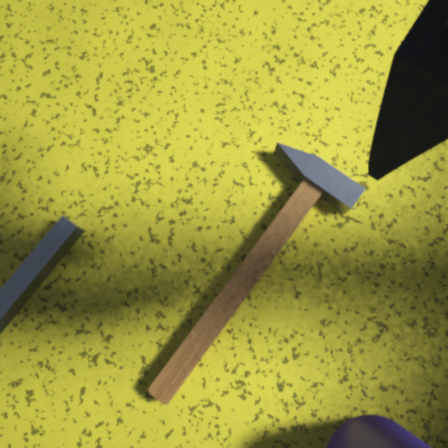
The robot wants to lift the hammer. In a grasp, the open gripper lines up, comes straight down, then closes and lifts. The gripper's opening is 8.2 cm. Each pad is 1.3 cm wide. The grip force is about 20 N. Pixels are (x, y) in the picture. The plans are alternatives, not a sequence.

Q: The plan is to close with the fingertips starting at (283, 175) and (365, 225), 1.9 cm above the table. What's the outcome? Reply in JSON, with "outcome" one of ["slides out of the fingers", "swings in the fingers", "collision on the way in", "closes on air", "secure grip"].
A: {"outcome": "slides out of the fingers"}

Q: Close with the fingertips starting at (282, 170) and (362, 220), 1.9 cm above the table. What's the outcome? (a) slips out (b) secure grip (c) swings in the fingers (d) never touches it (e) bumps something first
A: a

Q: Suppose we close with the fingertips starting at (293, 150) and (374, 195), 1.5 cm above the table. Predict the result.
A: A finger hits the hammer on the way in.

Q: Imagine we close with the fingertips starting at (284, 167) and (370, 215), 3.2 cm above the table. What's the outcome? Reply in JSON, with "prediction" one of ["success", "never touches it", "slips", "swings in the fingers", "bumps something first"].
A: {"prediction": "never touches it"}

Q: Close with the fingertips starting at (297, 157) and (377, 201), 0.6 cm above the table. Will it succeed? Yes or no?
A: No

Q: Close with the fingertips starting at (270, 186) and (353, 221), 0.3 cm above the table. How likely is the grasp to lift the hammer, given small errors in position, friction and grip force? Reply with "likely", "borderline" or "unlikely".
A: borderline

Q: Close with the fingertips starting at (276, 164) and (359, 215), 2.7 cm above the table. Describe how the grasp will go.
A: The fingers miss it, and close on air.

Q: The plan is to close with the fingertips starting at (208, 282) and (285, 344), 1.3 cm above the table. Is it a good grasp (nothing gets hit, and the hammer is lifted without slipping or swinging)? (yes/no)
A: no
